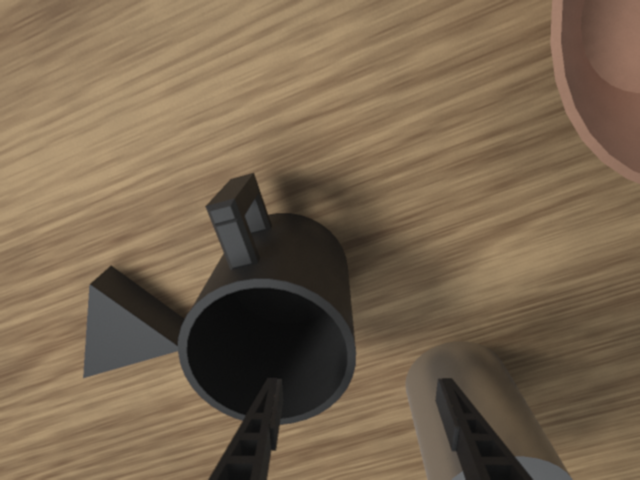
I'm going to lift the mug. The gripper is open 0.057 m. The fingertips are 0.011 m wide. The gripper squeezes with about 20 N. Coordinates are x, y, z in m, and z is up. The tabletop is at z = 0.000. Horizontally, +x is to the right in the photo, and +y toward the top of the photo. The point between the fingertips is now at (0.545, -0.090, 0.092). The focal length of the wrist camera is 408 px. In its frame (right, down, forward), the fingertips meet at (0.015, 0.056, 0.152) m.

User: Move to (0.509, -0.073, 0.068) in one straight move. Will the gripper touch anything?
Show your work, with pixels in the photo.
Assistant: Path of the gripper's tip: (359, 389) to (269, 312)
Height above the table: 0.092 m to 0.068 m
After 0.038 m, a finger hits the mug at (193, 322).
Answer: Yes

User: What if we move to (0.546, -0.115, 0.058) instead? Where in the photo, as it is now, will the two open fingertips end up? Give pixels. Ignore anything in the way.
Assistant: (295, 377) and (416, 377)

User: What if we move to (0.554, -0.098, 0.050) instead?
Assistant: (312, 339) and (433, 339)

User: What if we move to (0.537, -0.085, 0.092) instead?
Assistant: (260, 377) and (416, 377)

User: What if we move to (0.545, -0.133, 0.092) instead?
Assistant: (286, 470) and (424, 471)

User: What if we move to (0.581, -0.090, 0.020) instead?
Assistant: (363, 293) and (471, 292)

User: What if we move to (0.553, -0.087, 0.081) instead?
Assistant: (305, 362) and (450, 361)

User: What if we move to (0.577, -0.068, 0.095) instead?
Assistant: (372, 345) and (540, 344)
